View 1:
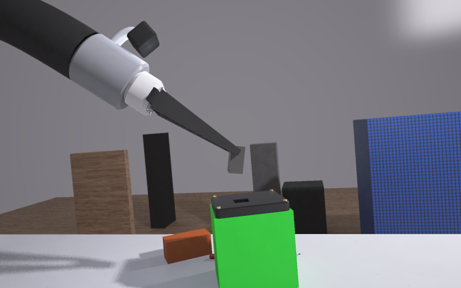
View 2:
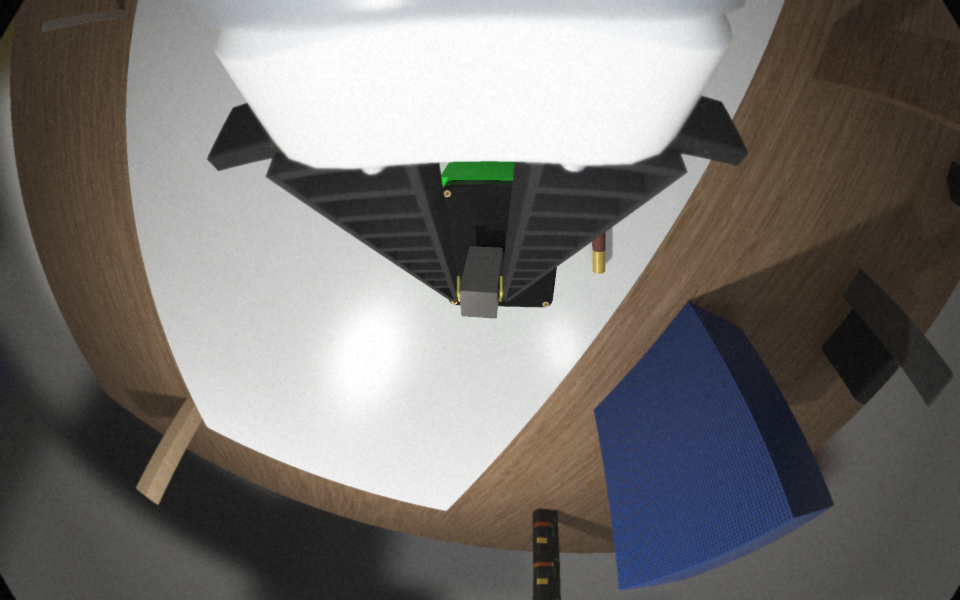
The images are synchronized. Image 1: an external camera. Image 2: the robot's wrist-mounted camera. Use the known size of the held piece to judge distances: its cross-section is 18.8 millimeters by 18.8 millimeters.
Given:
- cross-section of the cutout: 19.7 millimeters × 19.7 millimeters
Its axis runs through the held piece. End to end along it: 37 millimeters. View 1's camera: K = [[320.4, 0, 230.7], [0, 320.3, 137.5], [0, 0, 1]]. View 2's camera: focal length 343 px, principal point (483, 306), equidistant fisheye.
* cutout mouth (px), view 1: (241, 200)
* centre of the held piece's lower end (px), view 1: (234, 172)
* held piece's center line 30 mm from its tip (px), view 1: (236, 150)
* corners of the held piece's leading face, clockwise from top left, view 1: (227, 170), (240, 171), (242, 174), (228, 173)
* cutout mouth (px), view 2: (490, 239)
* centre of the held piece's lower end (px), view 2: (486, 259)
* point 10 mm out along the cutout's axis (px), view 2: (490, 246)
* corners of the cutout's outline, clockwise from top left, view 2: (476, 226), (505, 226), (504, 252), (476, 251)
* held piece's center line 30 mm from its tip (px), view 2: (480, 295)
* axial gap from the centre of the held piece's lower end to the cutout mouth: 40 mm
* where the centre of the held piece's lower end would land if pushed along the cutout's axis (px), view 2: (489, 231)
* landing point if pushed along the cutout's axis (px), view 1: (237, 201)

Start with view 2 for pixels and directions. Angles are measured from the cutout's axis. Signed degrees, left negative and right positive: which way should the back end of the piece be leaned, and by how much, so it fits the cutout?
+3°

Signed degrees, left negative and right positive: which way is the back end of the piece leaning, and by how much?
-3°

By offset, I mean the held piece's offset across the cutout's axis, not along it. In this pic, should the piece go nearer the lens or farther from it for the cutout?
Farther

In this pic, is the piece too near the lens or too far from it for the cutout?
Too near

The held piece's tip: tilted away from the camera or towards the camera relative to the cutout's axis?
towards

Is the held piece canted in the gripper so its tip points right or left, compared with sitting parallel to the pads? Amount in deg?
right, 7°

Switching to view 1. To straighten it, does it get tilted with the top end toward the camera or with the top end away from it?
Top away

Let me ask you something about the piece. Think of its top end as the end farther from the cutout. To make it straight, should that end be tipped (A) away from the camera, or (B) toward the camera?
A
